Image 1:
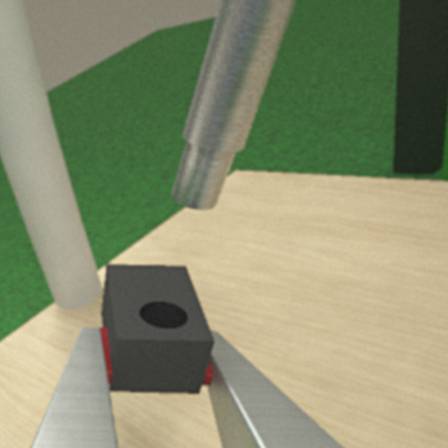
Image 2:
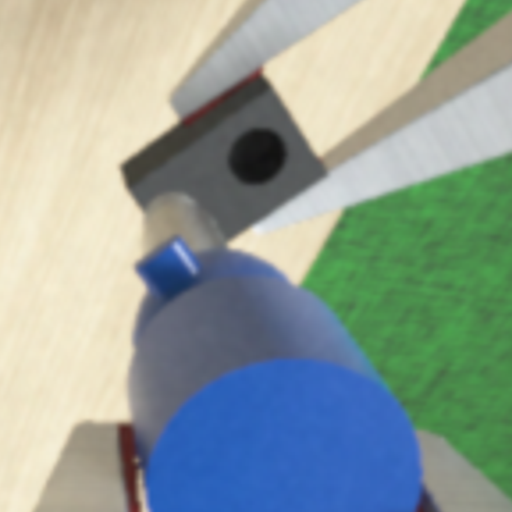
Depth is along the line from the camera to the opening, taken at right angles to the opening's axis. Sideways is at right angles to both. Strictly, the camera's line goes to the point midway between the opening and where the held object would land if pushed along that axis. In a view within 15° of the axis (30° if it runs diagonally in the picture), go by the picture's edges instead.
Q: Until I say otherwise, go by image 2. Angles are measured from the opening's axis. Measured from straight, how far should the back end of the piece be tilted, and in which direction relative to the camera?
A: 6°, away from the camera

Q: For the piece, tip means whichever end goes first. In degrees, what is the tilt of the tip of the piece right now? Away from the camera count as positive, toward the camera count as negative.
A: +6°

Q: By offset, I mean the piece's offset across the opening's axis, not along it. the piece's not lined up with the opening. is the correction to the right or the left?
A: to the right

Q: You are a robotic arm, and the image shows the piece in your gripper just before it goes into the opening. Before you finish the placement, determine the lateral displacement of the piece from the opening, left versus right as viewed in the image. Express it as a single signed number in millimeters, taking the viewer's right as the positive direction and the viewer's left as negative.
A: -19.2 mm
